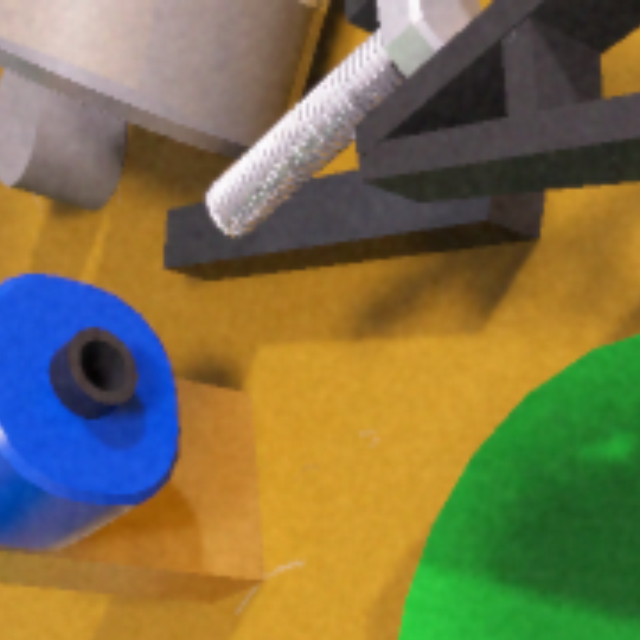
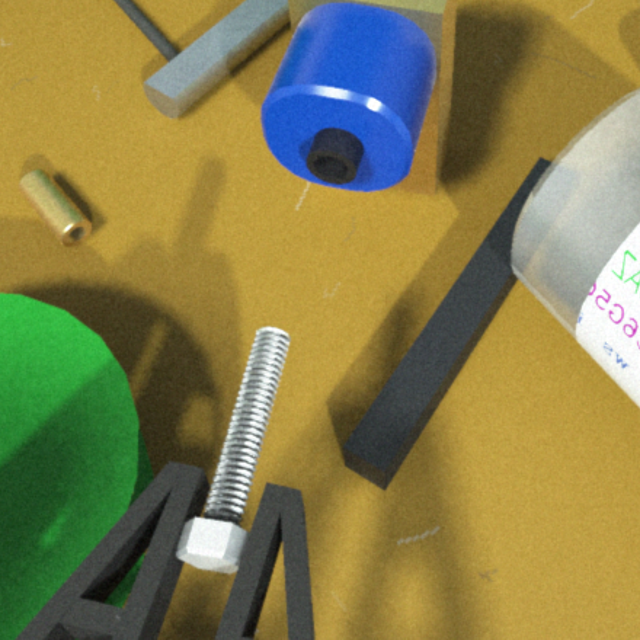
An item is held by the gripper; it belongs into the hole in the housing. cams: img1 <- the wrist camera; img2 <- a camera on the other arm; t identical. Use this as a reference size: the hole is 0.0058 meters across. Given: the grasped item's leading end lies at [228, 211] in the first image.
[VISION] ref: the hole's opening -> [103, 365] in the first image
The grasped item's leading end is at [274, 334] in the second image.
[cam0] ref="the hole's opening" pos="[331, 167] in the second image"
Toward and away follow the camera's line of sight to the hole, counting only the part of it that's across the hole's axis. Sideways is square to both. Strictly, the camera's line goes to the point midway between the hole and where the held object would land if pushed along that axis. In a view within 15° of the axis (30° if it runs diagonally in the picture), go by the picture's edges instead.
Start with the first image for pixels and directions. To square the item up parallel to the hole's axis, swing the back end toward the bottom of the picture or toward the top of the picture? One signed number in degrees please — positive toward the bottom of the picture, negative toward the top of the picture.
1
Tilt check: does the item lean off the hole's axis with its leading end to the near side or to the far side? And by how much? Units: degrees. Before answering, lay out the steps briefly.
If it were straight, the item would be seen about 43° from end-on
It's seen about 47° from end-on
Its back end leans 47 - 43 = 4° to the far side, so its leading end points to the near side
Answer: 4° to the near side
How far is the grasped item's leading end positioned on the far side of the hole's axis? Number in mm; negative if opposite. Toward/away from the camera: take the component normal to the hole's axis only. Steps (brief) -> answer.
The first image: leading end at [228, 211], hole at [103, 365]
The second image: leading end at [274, 334], hole at [331, 167]
Let g be the gap along the axis, d the offset away from the first image's camera, and s the offset downward in the first image
s ≈ -3.5 mm
In the first image it looks 17.7 mm out along the axis: 0.58 g + 0.81 d + 0.02 s = 17.7
In the second image it looks 0.4 mm across the axis (right is positive): 0.85 d - 0.53 s = 0.4
Solving: g = 33.0 mm, d = -1.7 mm
Answer: -1.7
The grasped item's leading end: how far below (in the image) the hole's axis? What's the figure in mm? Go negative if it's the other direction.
-3.5
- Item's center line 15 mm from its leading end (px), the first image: [329, 120]
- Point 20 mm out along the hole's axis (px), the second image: [294, 268]
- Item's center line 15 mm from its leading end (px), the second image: [244, 440]
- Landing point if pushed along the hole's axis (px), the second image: [338, 155]
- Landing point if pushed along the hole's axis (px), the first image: [72, 347]
